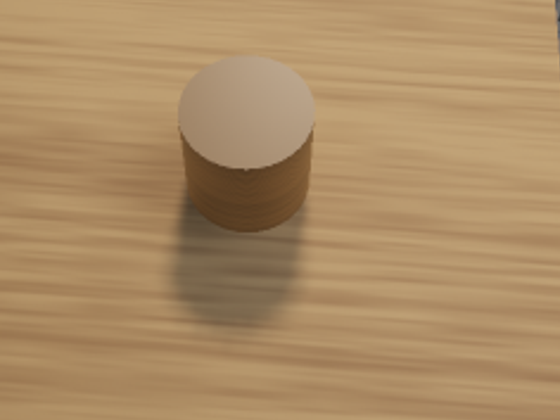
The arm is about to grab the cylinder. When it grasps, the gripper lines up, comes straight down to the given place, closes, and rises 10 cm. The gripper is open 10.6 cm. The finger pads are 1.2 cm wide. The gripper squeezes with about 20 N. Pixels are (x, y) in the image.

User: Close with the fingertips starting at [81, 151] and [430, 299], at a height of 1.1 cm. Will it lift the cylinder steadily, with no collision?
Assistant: No.
